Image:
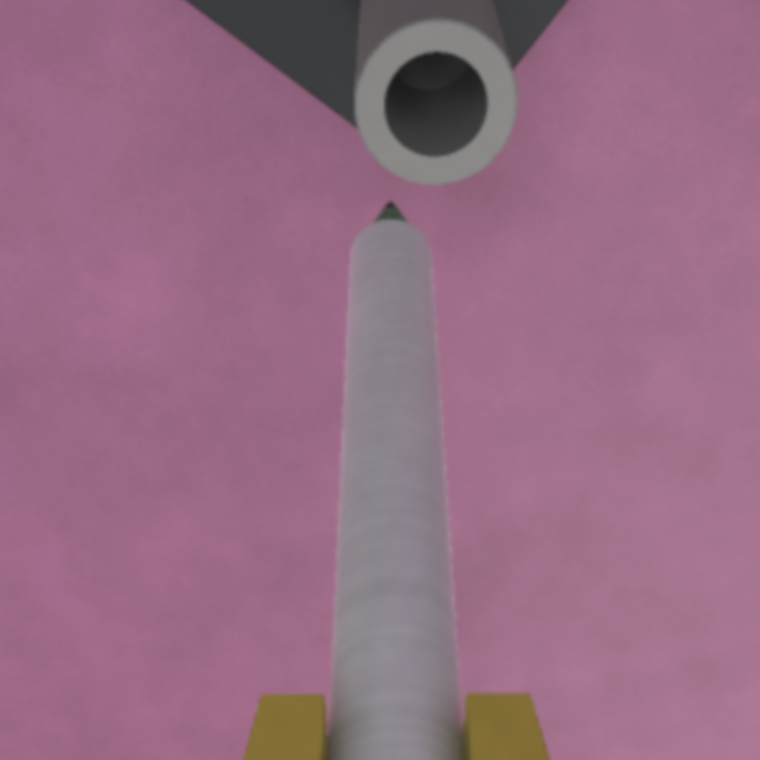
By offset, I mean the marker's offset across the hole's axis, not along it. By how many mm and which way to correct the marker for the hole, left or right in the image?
7.7 mm right

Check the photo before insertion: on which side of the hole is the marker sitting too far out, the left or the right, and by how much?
The left, 7.7 mm

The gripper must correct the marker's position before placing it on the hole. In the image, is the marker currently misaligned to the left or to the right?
To the left

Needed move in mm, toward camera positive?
8.3 mm

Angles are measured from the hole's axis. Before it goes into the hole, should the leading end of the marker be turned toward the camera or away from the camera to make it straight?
away

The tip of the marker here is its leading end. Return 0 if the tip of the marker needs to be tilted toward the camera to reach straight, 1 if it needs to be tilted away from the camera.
1

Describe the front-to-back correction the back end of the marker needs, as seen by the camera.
Leaning toward the camera
